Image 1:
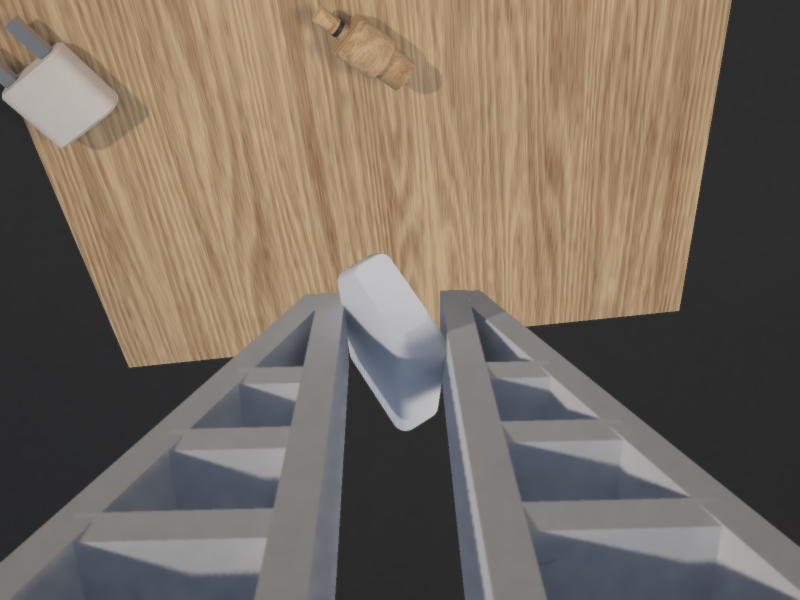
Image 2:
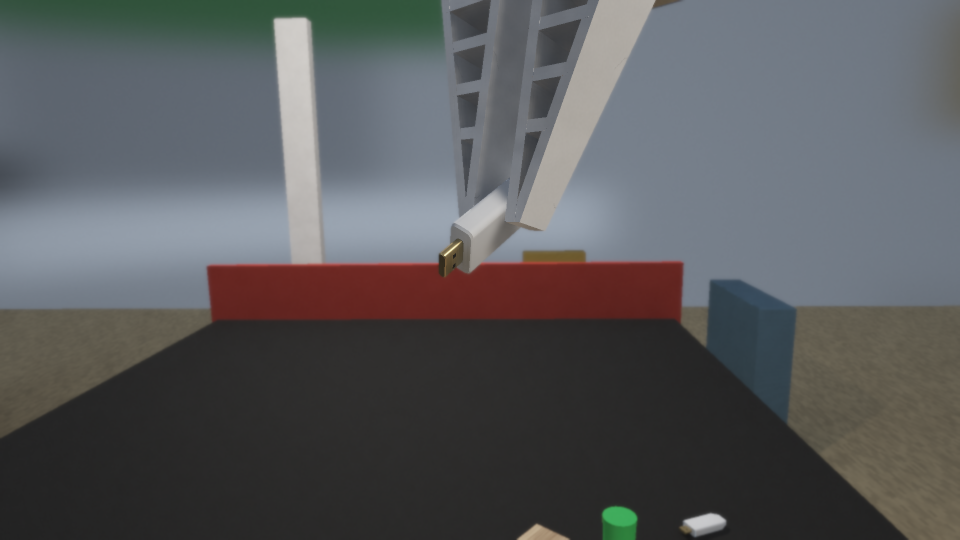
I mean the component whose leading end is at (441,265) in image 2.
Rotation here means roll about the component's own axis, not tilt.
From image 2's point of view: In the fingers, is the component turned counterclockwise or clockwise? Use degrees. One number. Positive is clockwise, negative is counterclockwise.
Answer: 31

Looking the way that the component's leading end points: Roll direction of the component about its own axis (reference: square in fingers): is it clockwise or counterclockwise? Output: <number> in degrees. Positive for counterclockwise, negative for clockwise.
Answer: 31

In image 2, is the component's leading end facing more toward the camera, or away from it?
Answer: toward
